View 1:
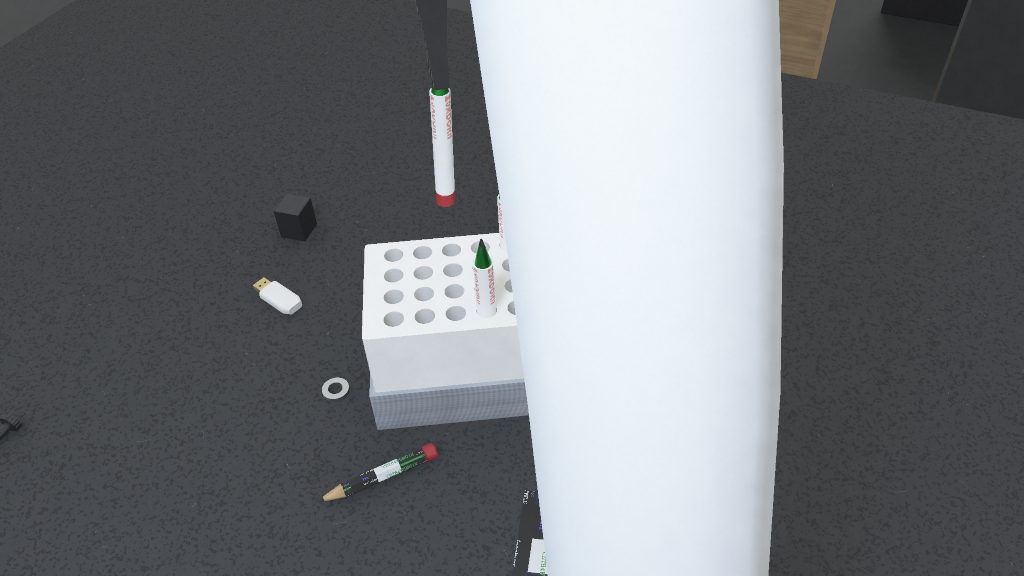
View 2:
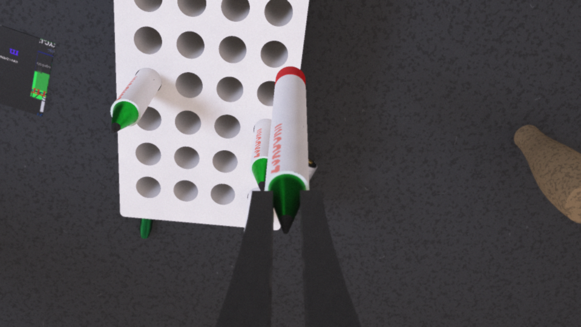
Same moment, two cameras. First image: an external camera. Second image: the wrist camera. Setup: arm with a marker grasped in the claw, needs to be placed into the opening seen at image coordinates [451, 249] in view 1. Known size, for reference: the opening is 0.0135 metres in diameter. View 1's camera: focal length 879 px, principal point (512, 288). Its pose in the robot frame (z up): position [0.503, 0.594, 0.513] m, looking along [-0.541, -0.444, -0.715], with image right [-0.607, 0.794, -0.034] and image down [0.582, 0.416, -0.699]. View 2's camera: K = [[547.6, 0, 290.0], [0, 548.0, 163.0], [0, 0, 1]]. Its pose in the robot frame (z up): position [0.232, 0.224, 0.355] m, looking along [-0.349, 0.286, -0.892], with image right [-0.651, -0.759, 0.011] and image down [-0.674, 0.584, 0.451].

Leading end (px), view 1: (445, 201)
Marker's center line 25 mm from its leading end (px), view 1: (444, 172)
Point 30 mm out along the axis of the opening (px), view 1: (447, 217)
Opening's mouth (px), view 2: (274, 54)
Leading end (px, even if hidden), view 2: (290, 79)
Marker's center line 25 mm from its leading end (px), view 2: (289, 102)
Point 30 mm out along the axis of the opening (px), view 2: (273, 73)
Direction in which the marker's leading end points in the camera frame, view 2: [0.01, -0.49, 0.87]
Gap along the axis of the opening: 38 mm
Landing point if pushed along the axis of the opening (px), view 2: (289, 55)
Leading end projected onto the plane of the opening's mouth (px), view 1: (450, 242)
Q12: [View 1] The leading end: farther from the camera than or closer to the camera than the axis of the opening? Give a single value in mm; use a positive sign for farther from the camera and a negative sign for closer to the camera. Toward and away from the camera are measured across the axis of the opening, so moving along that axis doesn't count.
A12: 7
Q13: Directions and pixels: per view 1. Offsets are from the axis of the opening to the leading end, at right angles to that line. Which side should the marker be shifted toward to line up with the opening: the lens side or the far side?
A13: the lens side
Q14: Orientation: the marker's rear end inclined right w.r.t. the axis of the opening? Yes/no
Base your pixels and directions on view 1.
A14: Yes
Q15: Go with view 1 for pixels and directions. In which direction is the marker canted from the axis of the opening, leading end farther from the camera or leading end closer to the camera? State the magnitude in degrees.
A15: 1.1 degrees farther
